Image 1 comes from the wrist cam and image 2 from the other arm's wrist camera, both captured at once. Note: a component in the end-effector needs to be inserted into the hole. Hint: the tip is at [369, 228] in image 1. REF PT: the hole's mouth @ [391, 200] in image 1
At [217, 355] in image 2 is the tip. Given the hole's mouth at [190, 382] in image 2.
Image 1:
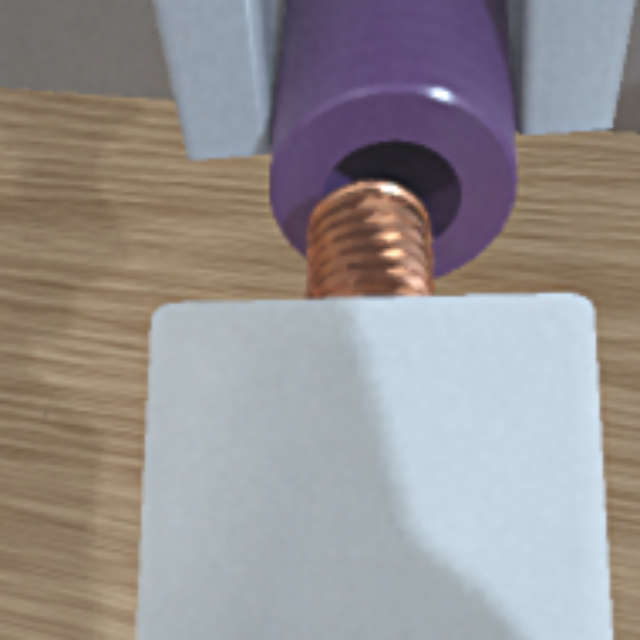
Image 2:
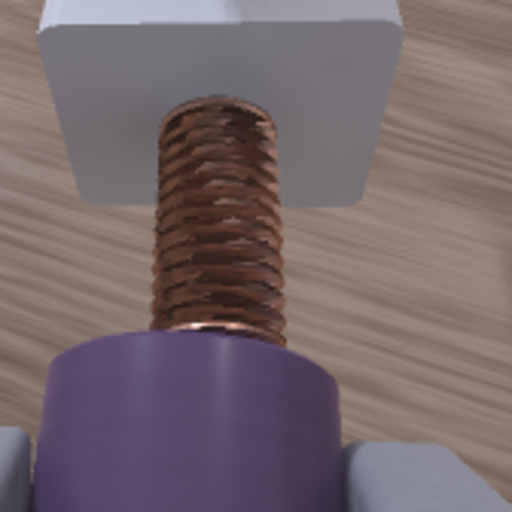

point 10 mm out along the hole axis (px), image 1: [390, 296]
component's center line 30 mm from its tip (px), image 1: [370, 562]
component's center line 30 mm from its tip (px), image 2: [217, 32]
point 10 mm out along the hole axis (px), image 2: [196, 250]
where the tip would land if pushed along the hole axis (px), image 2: [216, 386]
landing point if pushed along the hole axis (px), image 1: [369, 207]
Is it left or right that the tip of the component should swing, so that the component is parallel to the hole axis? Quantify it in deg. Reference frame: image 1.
right, 1.4°
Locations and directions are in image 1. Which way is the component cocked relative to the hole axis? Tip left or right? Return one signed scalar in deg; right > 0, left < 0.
-1.4
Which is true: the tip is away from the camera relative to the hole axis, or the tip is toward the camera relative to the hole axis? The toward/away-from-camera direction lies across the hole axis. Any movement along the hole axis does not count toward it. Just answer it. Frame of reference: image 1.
away
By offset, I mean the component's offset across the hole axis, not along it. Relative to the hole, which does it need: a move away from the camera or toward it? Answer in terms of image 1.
toward
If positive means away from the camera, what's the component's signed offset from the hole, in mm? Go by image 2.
+1 mm
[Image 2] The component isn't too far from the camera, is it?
Yes, it is.
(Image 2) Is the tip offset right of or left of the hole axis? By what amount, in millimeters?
right, 2 mm
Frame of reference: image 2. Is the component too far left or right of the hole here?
right
